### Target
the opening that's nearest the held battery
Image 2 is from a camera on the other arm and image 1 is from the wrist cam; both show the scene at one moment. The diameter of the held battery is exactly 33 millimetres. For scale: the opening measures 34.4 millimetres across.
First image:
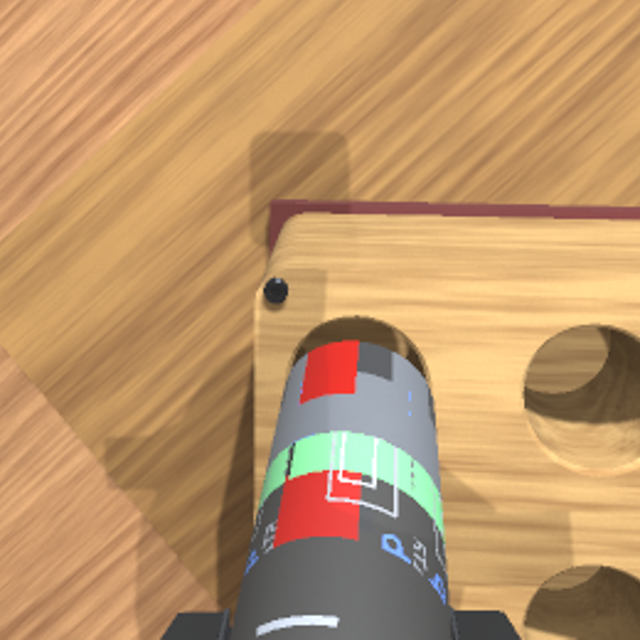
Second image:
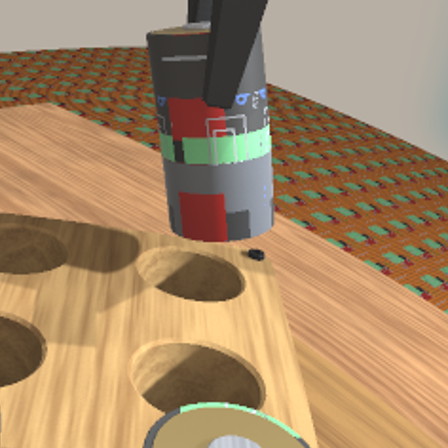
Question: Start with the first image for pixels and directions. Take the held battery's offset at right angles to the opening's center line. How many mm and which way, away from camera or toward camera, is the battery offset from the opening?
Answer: 6.4 mm toward the camera.
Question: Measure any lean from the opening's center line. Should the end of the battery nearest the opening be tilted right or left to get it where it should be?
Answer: left
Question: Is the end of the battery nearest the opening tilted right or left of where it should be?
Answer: right
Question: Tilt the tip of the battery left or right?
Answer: Left
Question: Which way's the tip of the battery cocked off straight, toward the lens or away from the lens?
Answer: Toward
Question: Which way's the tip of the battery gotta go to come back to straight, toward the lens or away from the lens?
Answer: Away
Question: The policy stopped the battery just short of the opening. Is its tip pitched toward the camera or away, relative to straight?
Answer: Its tip is pitched toward the camera.
